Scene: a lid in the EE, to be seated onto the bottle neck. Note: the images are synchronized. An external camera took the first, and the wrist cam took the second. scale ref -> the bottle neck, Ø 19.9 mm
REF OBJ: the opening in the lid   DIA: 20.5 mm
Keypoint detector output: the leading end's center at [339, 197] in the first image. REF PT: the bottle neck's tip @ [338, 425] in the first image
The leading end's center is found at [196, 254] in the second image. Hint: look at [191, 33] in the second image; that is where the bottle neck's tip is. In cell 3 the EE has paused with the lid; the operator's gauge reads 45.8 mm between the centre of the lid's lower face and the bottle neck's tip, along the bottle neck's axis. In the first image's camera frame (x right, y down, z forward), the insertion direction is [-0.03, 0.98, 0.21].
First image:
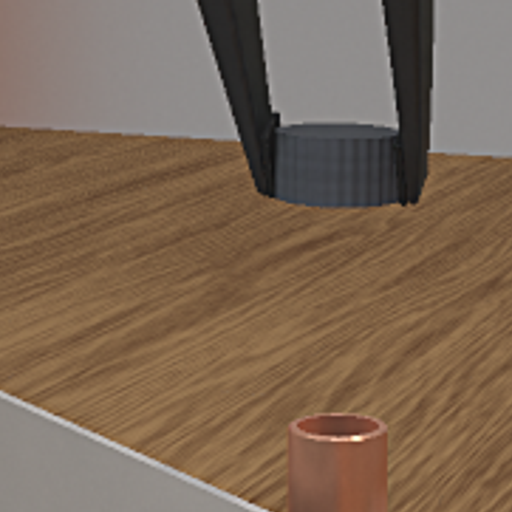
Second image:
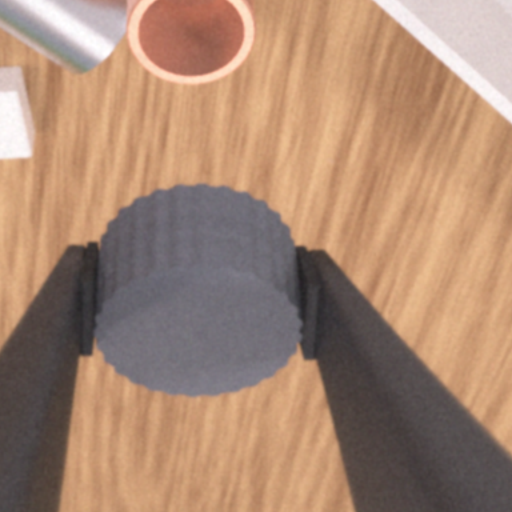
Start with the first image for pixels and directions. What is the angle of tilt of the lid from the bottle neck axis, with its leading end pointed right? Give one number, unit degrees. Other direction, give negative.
0
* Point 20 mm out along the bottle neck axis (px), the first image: [339, 327]
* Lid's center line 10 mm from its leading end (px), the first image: [340, 146]
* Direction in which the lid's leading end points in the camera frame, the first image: [-0.03, 0.98, 0.22]
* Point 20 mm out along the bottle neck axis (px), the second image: [192, 120]
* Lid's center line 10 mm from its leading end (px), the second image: [197, 315]
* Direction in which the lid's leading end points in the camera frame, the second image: [0.00, -0.75, 0.66]
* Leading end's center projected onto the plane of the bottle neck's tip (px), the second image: [192, 34]
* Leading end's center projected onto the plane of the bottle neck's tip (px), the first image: [337, 425]
